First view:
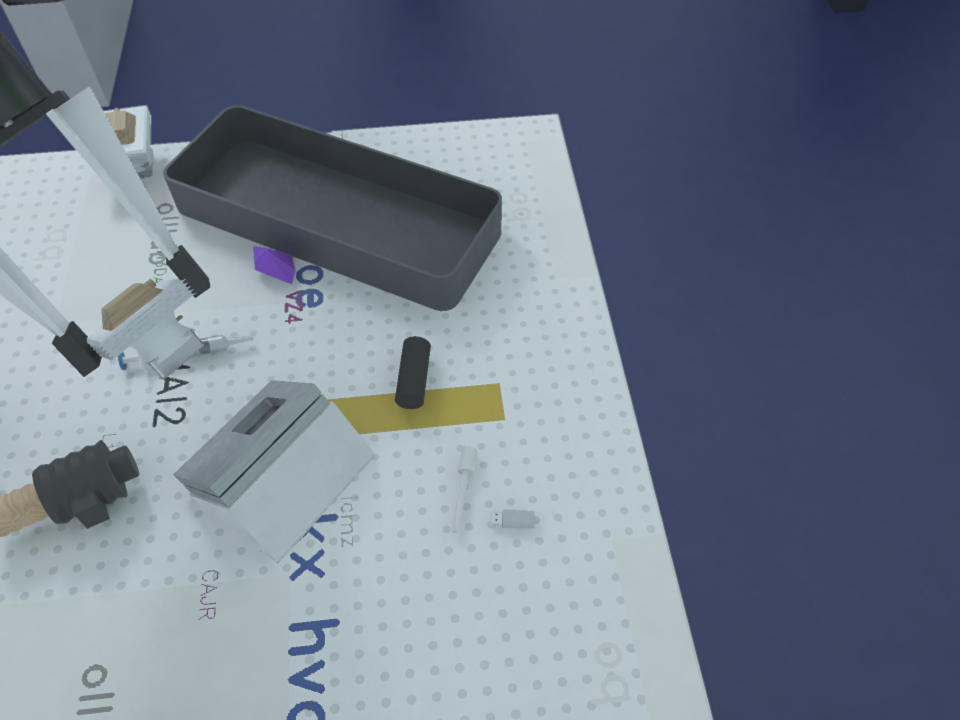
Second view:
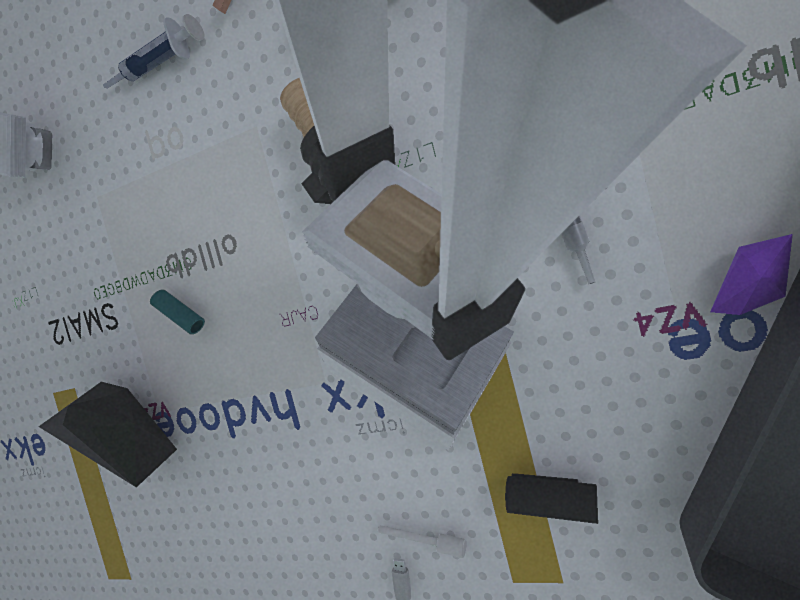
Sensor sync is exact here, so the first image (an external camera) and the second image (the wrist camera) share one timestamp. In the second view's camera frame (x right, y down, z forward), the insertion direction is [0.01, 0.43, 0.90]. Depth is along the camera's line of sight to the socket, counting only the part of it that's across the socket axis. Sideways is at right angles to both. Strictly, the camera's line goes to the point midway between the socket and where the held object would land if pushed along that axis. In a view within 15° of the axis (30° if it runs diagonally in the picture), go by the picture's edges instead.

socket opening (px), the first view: [259, 415]
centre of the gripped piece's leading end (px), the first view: [177, 360]
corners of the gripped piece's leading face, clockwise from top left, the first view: [151, 374], [189, 342], [204, 345], [164, 379]
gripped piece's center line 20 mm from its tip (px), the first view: [154, 334]
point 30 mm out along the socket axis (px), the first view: [228, 379]
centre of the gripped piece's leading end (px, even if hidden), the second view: [407, 283]
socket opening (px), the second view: [432, 349]
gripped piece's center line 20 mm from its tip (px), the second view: [406, 259]
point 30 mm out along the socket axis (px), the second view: [434, 328]
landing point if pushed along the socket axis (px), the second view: [408, 334]
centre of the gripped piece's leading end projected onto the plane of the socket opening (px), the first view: [241, 432]
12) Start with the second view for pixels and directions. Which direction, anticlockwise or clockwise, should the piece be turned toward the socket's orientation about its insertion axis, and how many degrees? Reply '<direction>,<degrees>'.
anticlockwise,6
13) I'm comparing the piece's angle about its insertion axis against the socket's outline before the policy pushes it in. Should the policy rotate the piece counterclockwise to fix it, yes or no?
Yes.
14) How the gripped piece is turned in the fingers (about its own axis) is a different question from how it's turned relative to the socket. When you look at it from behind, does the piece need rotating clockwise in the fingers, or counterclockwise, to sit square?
clockwise
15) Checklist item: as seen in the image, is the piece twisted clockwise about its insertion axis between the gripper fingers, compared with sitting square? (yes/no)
No
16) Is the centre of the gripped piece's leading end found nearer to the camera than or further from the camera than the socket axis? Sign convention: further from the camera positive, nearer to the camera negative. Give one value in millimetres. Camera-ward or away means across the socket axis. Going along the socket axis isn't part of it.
+8.2
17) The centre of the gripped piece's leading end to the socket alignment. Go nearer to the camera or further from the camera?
nearer
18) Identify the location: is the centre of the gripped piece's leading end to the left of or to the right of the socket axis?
left
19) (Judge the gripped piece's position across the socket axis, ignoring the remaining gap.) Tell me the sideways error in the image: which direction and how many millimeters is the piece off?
Left, 12.5 mm
